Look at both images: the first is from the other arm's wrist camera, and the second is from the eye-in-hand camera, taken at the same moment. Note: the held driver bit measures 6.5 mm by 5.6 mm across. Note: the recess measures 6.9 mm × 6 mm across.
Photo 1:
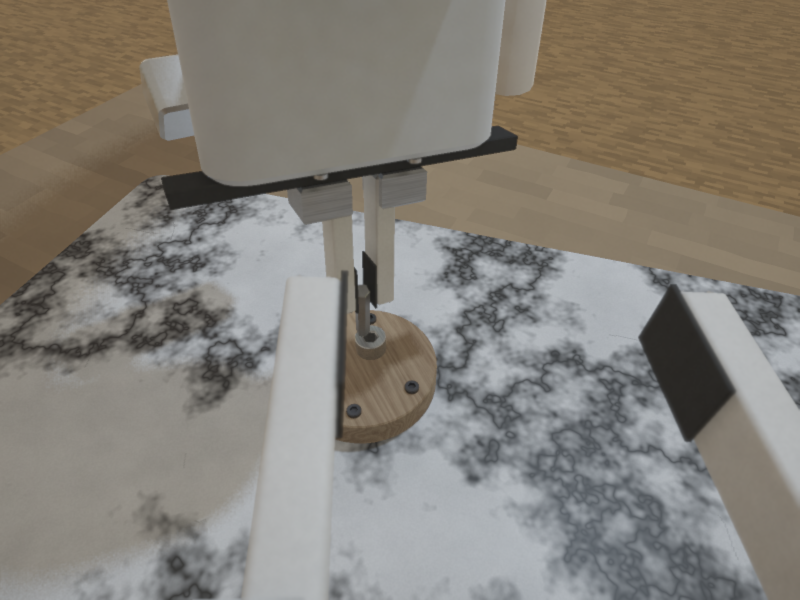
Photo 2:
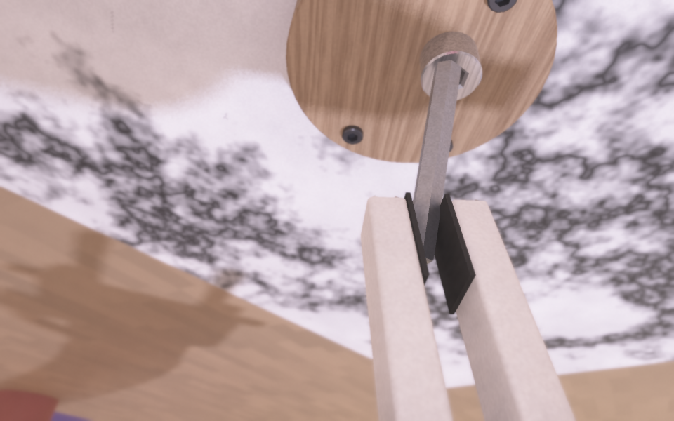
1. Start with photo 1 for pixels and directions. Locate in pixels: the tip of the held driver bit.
(362, 330)
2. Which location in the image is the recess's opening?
(370, 336)
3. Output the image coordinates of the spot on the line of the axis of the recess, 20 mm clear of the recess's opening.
(368, 307)
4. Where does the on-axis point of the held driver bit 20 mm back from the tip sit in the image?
(362, 315)
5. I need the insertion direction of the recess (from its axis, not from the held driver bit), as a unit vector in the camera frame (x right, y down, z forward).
[0.01, 0.70, 0.71]
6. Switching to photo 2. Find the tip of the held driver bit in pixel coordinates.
(447, 67)
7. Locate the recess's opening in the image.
(451, 78)
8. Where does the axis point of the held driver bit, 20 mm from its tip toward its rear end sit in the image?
(436, 143)
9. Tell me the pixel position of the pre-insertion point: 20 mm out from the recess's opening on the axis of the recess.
(459, 135)
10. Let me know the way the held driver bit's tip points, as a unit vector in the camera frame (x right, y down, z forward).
[0.20, -0.94, 0.27]
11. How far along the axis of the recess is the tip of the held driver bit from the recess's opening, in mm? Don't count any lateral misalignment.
1.1 mm
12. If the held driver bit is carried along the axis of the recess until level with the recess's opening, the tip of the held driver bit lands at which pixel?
(447, 64)
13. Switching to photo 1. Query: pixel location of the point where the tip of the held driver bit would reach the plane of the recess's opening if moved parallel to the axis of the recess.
(363, 332)
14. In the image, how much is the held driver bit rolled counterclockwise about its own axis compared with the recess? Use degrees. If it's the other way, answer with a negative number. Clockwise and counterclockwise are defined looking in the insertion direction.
0
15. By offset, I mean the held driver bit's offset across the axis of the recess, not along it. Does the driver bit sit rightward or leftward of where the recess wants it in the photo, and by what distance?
Leftward, 3.2 mm
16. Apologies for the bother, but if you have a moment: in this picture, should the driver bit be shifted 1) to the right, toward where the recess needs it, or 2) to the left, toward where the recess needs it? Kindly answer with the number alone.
1
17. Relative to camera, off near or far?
Far
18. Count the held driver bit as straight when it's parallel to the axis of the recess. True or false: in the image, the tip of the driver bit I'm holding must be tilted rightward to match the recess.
True
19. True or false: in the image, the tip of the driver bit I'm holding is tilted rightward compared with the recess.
False
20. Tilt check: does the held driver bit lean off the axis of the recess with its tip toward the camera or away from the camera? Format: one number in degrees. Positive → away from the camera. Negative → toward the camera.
22
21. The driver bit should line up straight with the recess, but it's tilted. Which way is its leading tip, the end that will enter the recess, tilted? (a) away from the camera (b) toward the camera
a
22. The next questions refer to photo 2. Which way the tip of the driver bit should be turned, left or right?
It should be turned to the left.
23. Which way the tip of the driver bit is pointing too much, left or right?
It points too much to the right.
